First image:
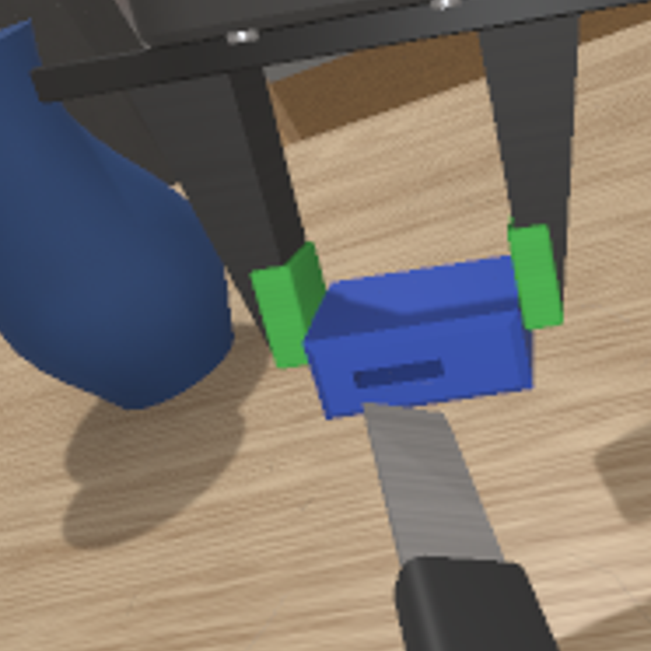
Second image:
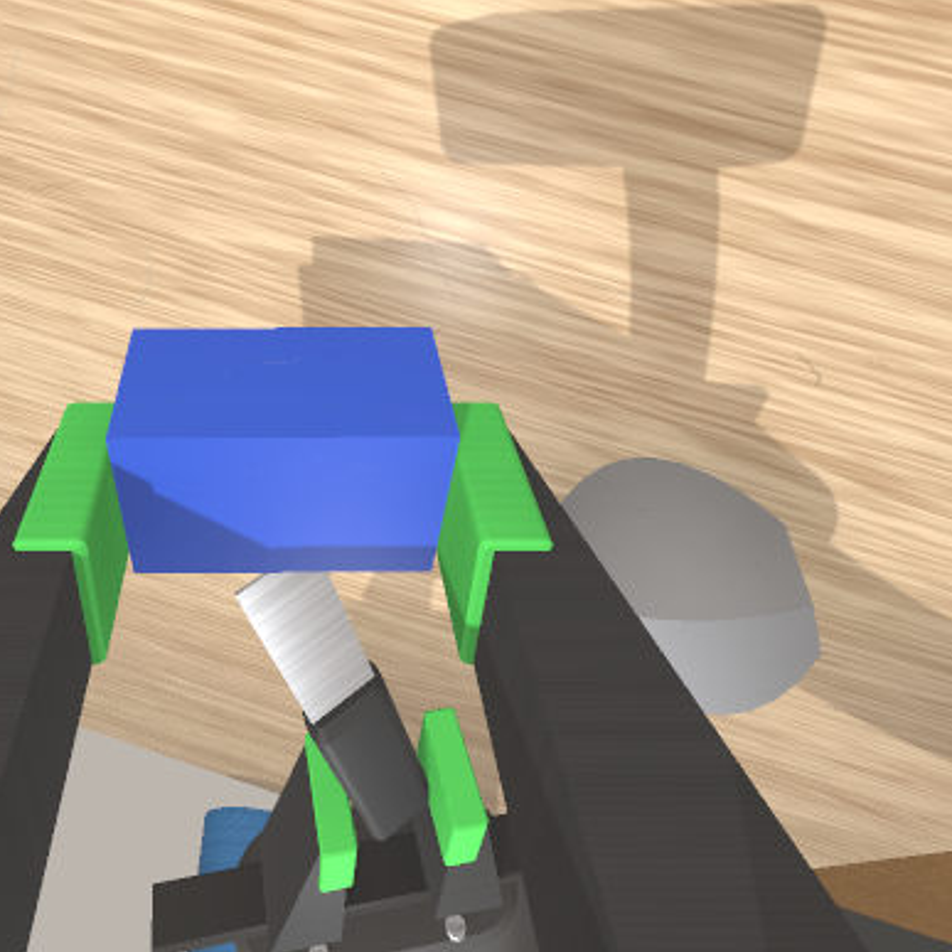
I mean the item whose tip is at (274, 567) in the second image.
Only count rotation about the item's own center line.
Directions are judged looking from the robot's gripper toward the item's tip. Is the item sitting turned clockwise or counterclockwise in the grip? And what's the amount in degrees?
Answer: Clockwise, 18°
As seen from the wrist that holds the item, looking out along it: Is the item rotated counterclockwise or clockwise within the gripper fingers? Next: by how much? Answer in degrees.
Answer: Clockwise, 18°
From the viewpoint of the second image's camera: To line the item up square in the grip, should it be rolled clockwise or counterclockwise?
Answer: Clockwise
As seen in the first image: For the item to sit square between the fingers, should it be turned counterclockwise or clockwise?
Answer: Counterclockwise
